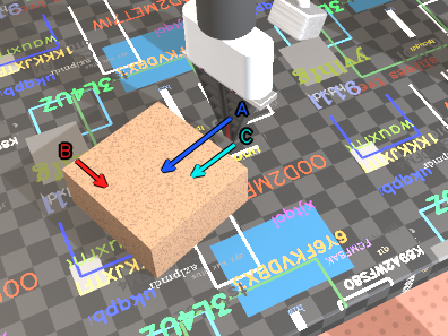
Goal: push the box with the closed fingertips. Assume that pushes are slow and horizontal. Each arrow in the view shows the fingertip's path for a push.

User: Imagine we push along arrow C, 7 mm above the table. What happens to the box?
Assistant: It slides along with almost no turn.
